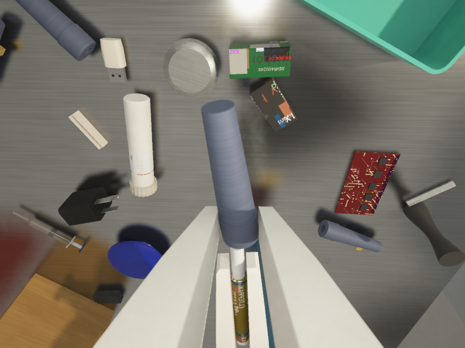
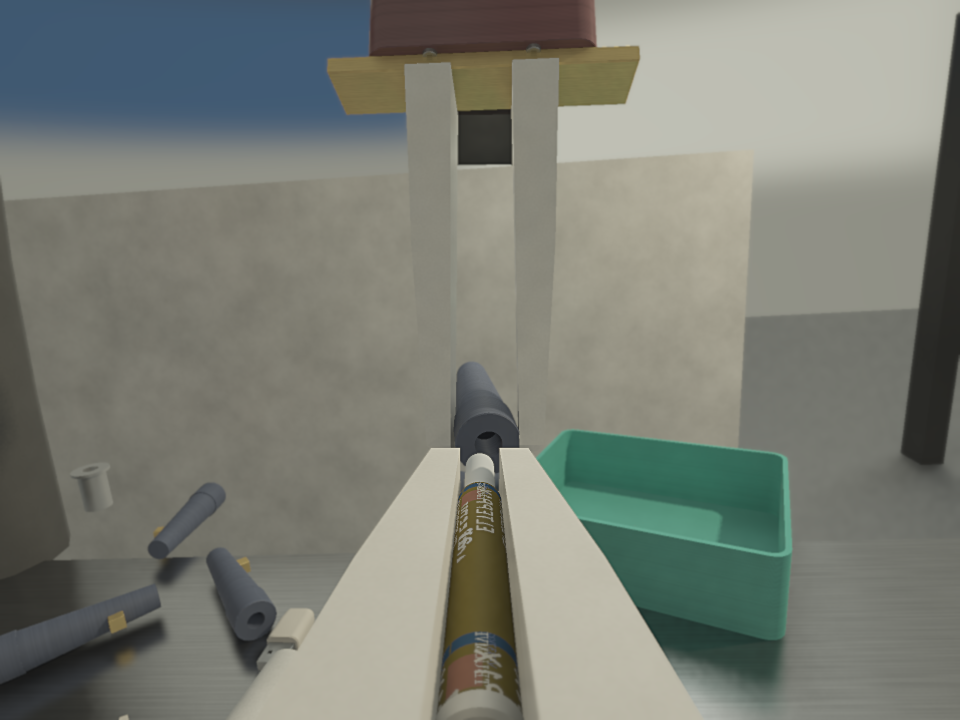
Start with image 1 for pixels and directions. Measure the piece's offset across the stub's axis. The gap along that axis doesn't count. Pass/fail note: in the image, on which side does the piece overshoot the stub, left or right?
Right
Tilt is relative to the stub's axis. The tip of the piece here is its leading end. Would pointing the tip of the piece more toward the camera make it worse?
No
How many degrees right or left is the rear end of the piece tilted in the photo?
5° left.
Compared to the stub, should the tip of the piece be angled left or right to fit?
Left.
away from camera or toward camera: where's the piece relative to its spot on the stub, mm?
toward camera, 3 mm
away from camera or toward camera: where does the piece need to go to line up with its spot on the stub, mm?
away from camera, 3 mm
